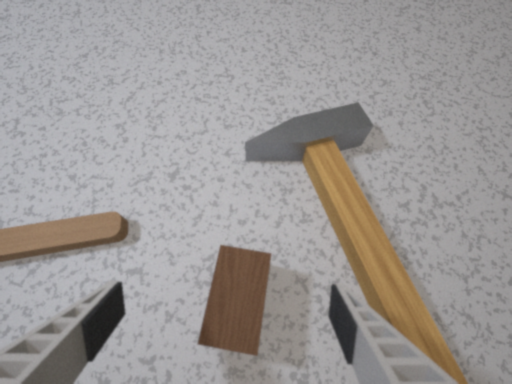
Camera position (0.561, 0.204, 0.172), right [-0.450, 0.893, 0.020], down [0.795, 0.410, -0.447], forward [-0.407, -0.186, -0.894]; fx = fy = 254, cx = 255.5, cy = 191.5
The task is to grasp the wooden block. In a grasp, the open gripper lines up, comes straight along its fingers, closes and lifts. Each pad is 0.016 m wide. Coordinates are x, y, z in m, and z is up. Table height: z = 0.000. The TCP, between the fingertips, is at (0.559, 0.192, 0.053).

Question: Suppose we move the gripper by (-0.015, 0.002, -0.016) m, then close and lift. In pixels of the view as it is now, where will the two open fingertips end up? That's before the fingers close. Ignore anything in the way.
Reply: (161, 273) and (334, 276)

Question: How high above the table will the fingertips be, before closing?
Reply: 0.037 m

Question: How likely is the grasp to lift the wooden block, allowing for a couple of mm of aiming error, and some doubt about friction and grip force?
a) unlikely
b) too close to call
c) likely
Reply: b

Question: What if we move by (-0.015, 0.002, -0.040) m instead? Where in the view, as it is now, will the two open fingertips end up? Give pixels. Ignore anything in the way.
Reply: (174, 279) and (323, 281)

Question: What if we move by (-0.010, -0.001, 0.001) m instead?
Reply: (136, 275) and (335, 278)

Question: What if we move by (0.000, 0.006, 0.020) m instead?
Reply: (113, 301) and (361, 304)

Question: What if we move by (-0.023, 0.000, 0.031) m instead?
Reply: (128, 228) and (374, 232)

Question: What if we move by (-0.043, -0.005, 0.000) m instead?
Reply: (173, 210) and (348, 213)

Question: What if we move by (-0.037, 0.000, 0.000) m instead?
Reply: (174, 224) and (354, 227)
